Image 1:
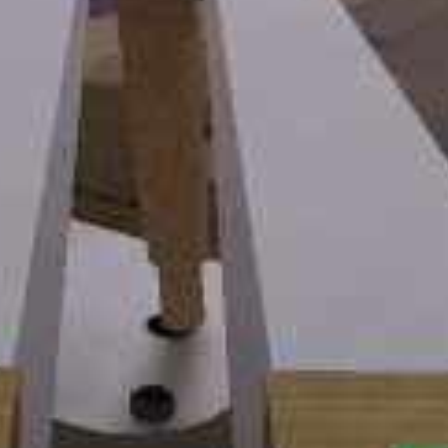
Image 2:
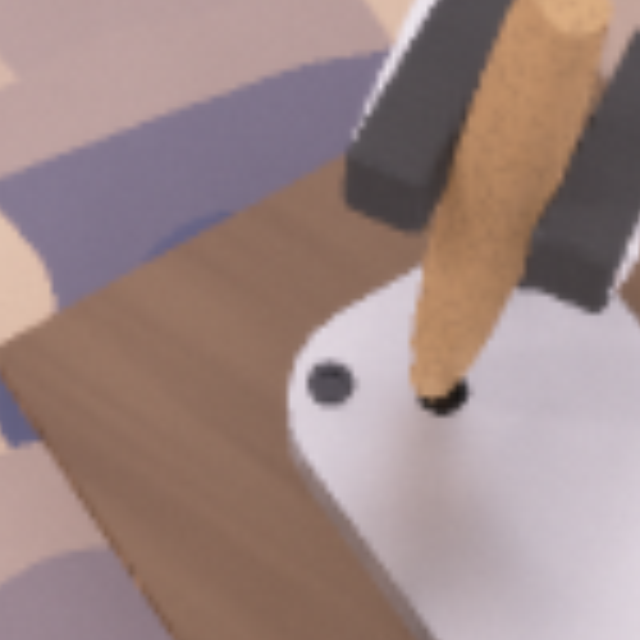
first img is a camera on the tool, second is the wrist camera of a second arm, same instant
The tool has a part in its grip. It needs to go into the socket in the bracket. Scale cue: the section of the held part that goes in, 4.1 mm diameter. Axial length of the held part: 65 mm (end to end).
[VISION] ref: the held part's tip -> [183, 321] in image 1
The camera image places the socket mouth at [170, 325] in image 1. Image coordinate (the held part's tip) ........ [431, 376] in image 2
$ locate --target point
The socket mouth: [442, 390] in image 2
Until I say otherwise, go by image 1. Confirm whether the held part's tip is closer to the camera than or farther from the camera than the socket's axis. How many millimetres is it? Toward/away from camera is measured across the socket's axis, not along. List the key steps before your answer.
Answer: Image 1: tip at [183, 321], socket at [170, 325]
Image 2: tip at [431, 376], socket at [442, 390]
Let g be the gap along the axis, d the offset away from image 1's camera, and s the offset to the right in image 1
s ≈ 1.3 mm
In image 1 it looks 0.4 mm out along the axis: 0.88 g + 0.48 d = 0.4
In image 2 it looks 1.0 mm out along the axis: 0.45 g - 0.85 d + 0.27 s = 1.0
Solving: g = 0.7 mm, d = -0.4 mm
Final answer: closer, 0.4 mm
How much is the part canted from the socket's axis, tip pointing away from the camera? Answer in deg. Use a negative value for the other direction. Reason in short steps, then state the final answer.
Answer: Tip at [183, 321]
20 mm back along its center line: [165, 112]
If it were straight, that would be at [186, 117]
The difference has a component of 6.3 px farther from the camera
At about 4.29 px/mm, that's 6.3 / 4.29 = 1.5 mm
Its rear end leans asin(1.5 / 20) = 4° that way, so its tip points closer to the camera
Final answer: -4
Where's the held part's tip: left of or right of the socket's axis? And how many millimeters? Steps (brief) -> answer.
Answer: Tip at [183, 321], socket at [170, 325]
Gap along the axis ≈ 0.7 mm
Pushed straight in, it lands at [183, 328]
Its miss has a component of 13.5 px right
Scale that way ≈ 10.6 px/mm
Offset = 13.5 / 10.6 = 1.3 mm
Final answer: right, 1.3 mm
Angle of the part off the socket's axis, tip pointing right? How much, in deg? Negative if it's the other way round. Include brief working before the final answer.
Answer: Tip at [183, 321]
20 mm back along its center line: [165, 112]
If it were straight, that would be at [186, 117]
The difference has a component of 21.5 px left
At about 10.72 px/mm, that's 21.5 / 10.72 = 2.0 mm
Its rear end leans asin(2.0 / 20) = 6° that way, so its tip points right
Final answer: +6
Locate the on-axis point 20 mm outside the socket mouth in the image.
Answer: [173, 122]
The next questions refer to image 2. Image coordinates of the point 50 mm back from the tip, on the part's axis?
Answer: [527, 111]
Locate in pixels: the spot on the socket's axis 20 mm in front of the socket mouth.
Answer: [460, 277]
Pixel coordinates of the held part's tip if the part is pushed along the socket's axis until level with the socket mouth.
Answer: [431, 380]
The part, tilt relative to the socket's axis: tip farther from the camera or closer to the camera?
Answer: farther
